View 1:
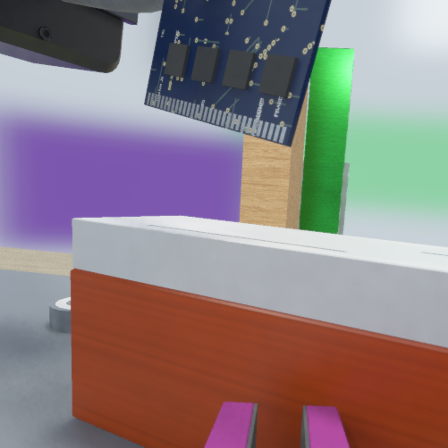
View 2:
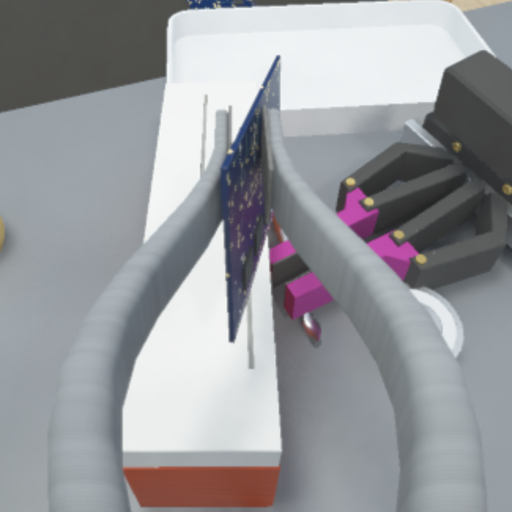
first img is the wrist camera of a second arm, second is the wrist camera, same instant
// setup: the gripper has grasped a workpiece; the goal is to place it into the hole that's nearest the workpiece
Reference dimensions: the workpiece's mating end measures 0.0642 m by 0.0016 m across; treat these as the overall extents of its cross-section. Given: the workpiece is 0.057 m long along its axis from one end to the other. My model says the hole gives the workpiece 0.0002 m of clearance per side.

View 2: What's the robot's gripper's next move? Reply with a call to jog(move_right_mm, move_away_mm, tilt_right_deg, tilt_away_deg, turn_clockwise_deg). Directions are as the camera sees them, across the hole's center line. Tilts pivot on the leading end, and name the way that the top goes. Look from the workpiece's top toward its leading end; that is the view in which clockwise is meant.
jog(-2.7, 10.2, 2, -12, -15)
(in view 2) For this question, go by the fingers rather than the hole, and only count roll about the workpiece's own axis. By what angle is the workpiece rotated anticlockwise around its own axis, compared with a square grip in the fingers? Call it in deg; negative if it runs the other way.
-15.2
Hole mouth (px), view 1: (236, 236)
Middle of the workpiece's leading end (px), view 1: (205, 122)
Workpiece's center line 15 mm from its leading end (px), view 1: (218, 65)
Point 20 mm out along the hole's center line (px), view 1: (240, 162)
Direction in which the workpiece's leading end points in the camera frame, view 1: [-0.28, 0.93, 0.24]
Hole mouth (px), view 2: (248, 281)
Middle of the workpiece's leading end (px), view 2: (257, 260)
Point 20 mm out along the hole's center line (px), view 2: (249, 250)
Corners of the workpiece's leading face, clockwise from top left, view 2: (273, 201), (277, 202), (235, 340), (229, 339)
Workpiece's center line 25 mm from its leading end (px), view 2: (256, 198)
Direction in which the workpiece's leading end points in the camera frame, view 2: [0.03, 0.86, 0.51]
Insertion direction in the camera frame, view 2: [0.01, 0.73, 0.69]
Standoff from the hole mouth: 30 mm
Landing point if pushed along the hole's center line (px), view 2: (254, 307)
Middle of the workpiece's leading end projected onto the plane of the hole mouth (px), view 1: (201, 233)
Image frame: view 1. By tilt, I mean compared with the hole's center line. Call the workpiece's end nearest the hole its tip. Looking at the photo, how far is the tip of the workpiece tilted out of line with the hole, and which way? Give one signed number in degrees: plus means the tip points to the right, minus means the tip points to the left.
-10.9°
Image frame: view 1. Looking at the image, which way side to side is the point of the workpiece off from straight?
Left
